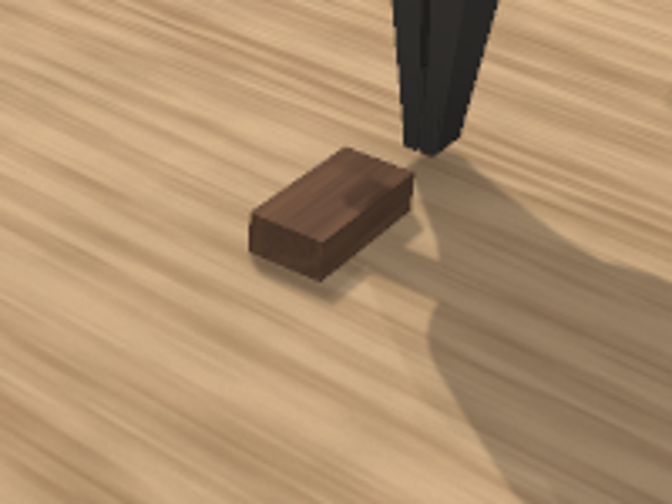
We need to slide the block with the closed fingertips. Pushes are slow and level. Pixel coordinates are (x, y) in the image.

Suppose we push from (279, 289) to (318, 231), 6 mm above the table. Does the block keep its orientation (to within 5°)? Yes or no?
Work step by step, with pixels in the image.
In the image, it goes mostly up.
The center of mass is at (333, 211).
The push's line passes through the center of mass.
Pushing up, through the center of mass, slides it with almost no turn.
Answer: Yes
